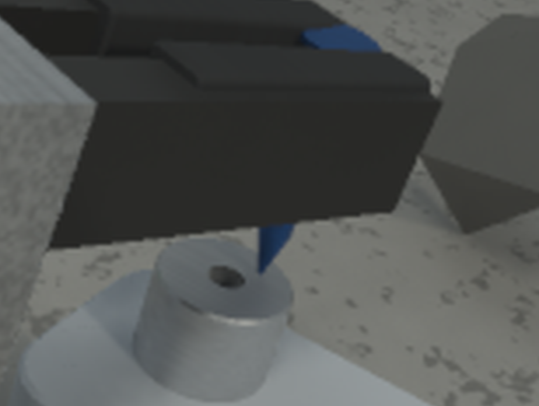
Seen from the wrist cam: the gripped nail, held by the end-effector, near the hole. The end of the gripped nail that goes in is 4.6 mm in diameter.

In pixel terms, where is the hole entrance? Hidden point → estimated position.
(226, 277)

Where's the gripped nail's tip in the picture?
(260, 272)

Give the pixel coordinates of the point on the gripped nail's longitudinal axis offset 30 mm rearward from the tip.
(327, 79)

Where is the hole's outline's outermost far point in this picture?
(229, 267)

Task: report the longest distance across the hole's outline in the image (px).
38 px

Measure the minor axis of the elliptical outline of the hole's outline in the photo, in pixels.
21 px

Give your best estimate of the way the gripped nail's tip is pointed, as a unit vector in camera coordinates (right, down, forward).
[-0.29, 0.85, 0.43]

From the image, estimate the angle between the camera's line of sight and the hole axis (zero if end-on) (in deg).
57.8°

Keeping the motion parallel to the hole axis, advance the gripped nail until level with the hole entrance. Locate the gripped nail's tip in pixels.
(259, 276)

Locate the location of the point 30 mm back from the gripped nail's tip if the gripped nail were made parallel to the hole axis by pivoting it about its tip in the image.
(328, 75)

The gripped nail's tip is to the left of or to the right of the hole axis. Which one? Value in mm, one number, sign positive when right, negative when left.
4.1

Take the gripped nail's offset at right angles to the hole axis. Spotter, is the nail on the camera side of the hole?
No

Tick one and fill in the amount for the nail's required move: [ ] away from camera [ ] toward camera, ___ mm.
Toward camera, 2.8 mm

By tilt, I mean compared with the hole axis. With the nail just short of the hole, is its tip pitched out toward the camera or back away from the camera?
Back away from the camera

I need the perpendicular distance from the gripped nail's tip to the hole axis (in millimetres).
5.0 mm
